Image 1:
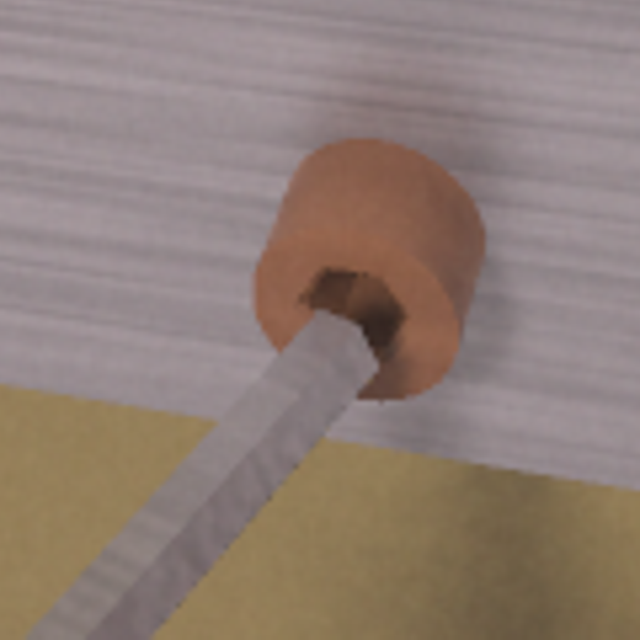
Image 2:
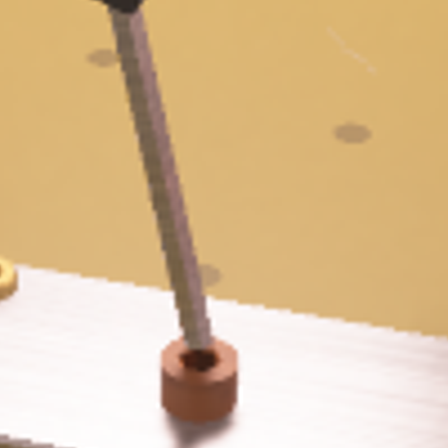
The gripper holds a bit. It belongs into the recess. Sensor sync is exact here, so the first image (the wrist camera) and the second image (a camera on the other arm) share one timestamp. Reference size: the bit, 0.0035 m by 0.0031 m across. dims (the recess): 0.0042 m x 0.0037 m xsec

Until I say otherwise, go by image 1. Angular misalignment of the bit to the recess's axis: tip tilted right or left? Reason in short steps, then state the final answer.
Tip at (341,348)
10 mm back along its center line: (206,502)
If it were straight, that would be at (274,549)
The difference has a component of 79.2 px left
At about 28.28 px/mm, that's 79.2 / 28.28 = 2.8 mm
Its back end leans asin(2.8 / 10) = 16° that way, so its tip points right
=> right
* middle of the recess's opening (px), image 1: (354,314)
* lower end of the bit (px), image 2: (199,344)
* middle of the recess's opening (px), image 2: (199,358)
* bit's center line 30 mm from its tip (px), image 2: (139,76)
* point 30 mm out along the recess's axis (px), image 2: (206,109)
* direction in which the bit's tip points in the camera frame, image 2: [0.22, 0.90, 0.37]
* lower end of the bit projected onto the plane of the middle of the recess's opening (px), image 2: (199,358)
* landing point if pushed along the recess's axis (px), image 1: (353,314)
